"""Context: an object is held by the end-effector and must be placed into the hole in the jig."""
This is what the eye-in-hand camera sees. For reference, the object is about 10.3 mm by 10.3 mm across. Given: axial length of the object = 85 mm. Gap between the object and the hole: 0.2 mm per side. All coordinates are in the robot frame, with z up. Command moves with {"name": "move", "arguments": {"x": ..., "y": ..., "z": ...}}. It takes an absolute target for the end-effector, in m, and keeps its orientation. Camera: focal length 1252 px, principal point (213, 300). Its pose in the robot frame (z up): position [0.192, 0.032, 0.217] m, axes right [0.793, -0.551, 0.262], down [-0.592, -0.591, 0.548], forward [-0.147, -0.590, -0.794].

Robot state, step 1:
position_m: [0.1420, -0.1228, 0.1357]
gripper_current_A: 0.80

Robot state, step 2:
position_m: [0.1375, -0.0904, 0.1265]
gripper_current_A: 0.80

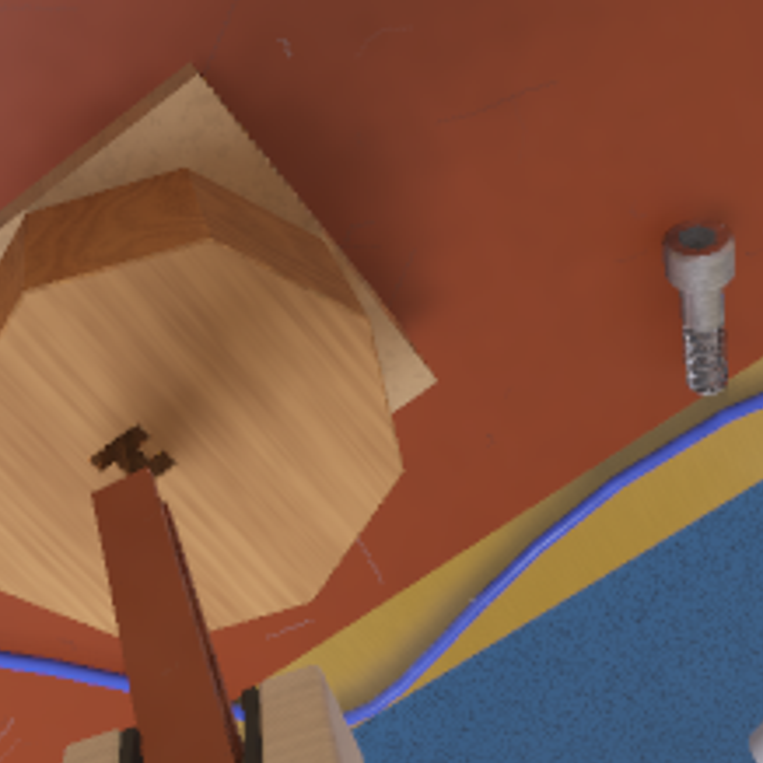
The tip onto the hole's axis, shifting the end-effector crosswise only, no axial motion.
{"name": "move", "arguments": {"x": 0.1389, "y": -0.0899, "z": 0.1264}}
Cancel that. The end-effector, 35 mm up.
{"name": "move", "arguments": {"x": 0.1375, "y": -0.0904, "z": 0.1615}}
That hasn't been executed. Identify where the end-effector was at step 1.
[0.1420, -0.1228, 0.1357]
